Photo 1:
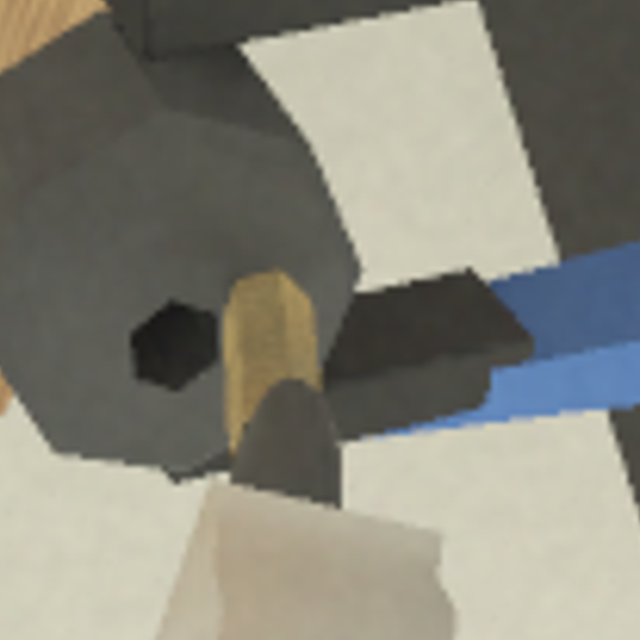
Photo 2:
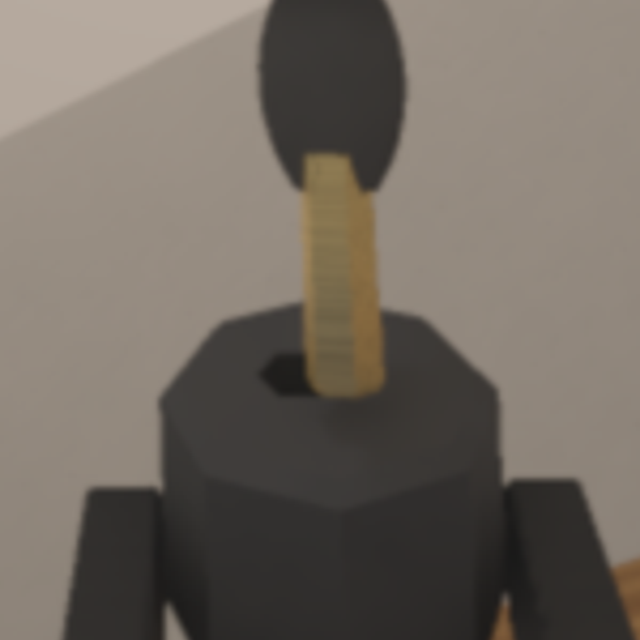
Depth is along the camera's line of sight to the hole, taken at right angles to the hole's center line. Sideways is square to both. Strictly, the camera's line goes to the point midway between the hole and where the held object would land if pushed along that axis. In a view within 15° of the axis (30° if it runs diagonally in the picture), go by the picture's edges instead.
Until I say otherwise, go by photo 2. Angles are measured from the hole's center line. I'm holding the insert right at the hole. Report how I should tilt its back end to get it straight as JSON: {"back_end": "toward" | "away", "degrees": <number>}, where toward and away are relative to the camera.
{"back_end": "toward", "degrees": 16}
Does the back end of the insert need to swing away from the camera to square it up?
No
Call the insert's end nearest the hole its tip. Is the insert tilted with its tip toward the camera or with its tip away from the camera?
It's tilted 16° with its tip toward the camera.
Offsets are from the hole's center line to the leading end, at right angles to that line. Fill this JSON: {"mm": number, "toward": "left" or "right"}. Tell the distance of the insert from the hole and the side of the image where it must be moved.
{"mm": 3.8, "toward": "left"}
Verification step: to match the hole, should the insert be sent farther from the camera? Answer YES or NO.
YES
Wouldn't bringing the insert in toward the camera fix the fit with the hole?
No
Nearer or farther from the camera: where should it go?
farther
